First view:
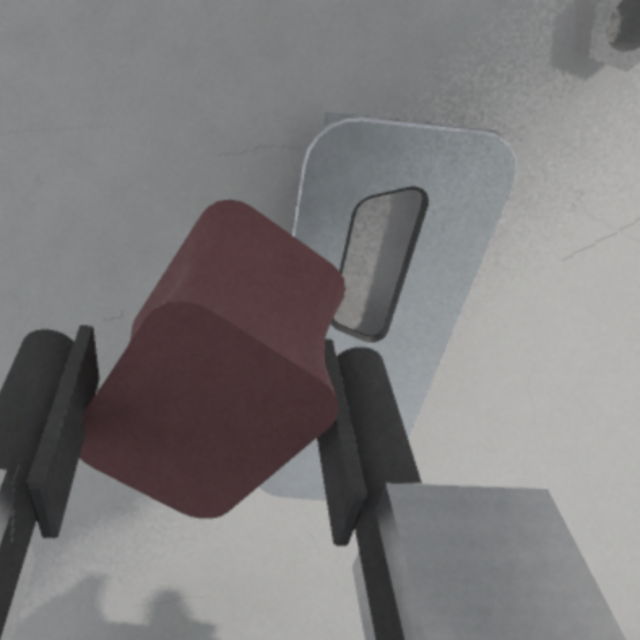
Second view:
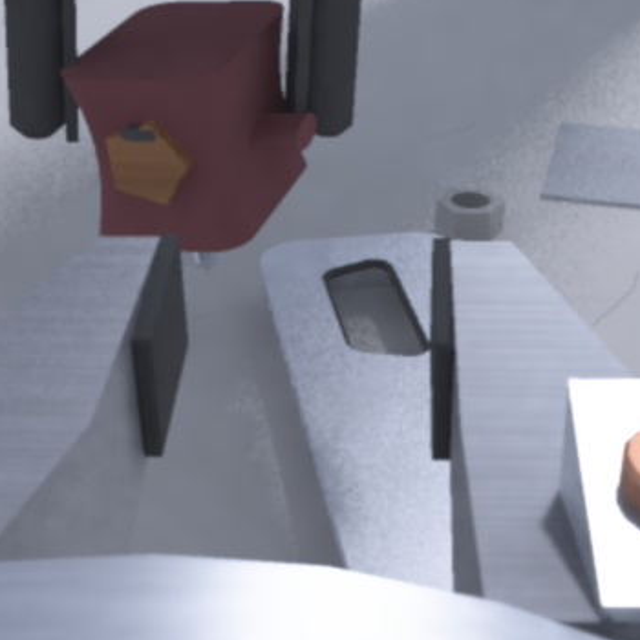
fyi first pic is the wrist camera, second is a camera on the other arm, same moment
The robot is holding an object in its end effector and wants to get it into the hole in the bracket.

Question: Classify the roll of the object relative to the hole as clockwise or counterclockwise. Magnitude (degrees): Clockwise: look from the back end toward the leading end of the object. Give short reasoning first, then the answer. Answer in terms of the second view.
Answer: Across its leading end, its midline runs from [203, 247] to [228, 248]
Matched to the hole, that would run from [202, 250] to [229, 245]
So it's rolled about 28° clockwise
So: clockwise, 28°
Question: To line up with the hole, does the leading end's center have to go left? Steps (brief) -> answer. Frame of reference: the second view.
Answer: Leading end at [215, 247], hole at [372, 306]
Gap along the axis ≈ 13.2 mm
Pushed straight in, it lands at [218, 315]
Its miss has a component of 153.8 px left
Scale that way ≈ 5.65 px/mm
Offset = 153.8 / 5.65 = 27.2 mm
So: no
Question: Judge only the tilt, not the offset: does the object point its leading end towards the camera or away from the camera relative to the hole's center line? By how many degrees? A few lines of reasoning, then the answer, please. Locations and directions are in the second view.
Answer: Leading end at [215, 247]
30 mm back along its center line: [185, 84]
If it were straight, that would be at [209, 82]
The difference has a component of 1.0 px towards the camera
At about 2.12 px/mm, that's 1.0 / 2.12 = 0.5 mm
Its back end leans asin(0.5 / 30) = 1° that way, so its leading end points away from the camera
So: away, 1°
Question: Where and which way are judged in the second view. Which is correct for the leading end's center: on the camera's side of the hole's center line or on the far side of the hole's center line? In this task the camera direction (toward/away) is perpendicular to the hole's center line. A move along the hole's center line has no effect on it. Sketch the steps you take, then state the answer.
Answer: The second view: leading end at [215, 247], hole at [372, 306]
The first view: leading end at [240, 286], hole at [373, 271]
Let g be the gap along the axis, d the offset away from the second view's camera, and s the offset to the right in the second view
s ≈ -27.2 mm
In the second view it looks 9.6 mm out along the axis: 0.88 g + 0.48 d + 0.03 s = 9.6
In the first view it looks -4.4 mm out along the axis: 0.52 g - 0.7 d + 0.48 s = -4.4
Solving: g = 13.2 mm, d = -2.5 mm
So: camera's side
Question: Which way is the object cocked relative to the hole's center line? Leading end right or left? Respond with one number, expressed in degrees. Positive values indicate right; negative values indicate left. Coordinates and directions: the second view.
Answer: +7
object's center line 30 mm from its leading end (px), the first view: [206, 391]
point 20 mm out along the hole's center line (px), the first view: [387, 327]
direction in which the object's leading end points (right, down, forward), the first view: [0.16, -0.65, 0.74]
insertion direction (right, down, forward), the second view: [-0.02, 0.90, 0.44]
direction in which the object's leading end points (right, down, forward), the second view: [0.10, 0.88, 0.46]
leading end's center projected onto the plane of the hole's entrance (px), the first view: [243, 251]
